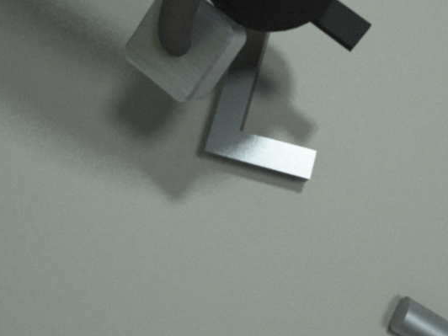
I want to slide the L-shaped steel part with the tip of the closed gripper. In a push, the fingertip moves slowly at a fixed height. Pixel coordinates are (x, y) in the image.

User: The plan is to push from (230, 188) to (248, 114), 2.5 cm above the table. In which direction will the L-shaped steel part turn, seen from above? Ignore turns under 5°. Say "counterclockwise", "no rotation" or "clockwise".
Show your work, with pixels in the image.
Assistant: In the image, it goes mostly up.
The center of mass is at (251, 107).
The push's line passes through the center of mass.
Pushing up, through the center of mass, slides it with almost no turn.
Answer: no rotation
